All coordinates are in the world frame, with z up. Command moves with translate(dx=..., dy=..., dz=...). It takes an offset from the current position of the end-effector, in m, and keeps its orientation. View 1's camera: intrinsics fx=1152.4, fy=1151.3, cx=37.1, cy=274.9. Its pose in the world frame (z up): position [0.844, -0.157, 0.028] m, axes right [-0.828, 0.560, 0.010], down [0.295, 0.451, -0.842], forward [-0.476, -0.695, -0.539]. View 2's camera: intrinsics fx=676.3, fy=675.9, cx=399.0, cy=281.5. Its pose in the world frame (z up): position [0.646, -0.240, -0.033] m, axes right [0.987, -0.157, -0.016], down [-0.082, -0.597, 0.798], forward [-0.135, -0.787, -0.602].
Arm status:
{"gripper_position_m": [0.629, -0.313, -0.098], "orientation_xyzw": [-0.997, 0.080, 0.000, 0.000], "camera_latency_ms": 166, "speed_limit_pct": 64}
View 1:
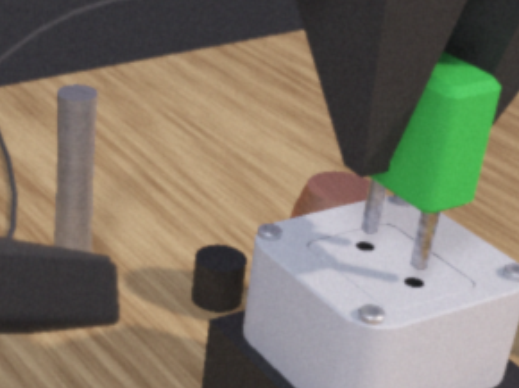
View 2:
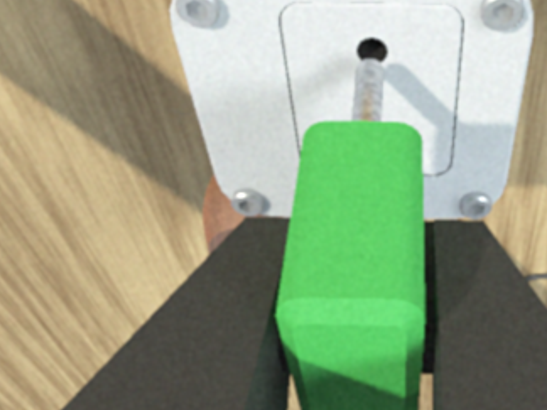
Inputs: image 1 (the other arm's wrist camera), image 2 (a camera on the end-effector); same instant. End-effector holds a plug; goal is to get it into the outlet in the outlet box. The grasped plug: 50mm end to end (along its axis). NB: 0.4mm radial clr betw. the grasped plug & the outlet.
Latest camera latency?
166 ms

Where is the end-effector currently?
[0.629, -0.313, -0.098]

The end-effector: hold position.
translate(dx=0.000, dy=0.000, dz=0.000)

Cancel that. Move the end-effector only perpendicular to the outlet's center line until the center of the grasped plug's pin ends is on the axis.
translate(dx=0.000, dy=0.000, dz=0.000)
